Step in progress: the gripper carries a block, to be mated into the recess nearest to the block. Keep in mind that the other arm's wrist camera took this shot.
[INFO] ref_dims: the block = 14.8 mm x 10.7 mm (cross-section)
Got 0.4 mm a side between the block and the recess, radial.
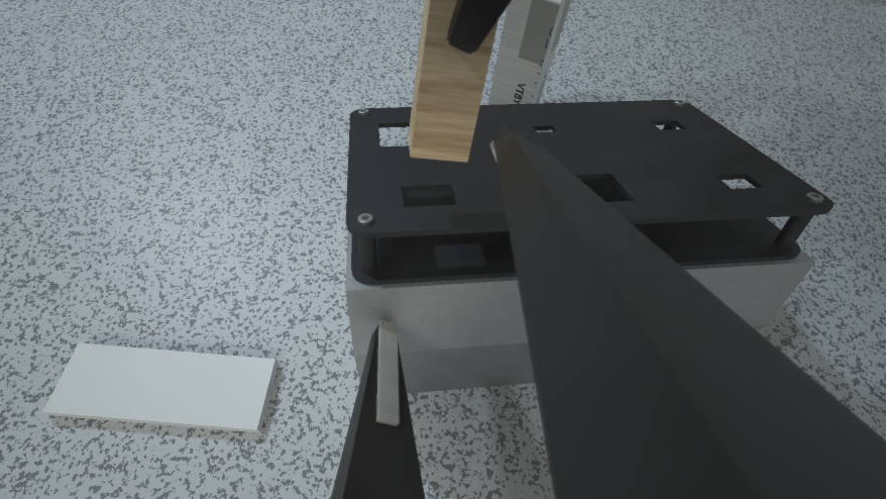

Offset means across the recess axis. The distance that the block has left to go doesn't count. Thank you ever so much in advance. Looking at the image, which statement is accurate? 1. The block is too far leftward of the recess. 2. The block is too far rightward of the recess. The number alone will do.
2
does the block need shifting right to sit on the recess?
no
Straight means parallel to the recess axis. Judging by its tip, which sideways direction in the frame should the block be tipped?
Right
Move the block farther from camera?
Yes
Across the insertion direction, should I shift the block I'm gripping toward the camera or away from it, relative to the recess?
I should shift it away from the camera.
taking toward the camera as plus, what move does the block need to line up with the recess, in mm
-7 mm
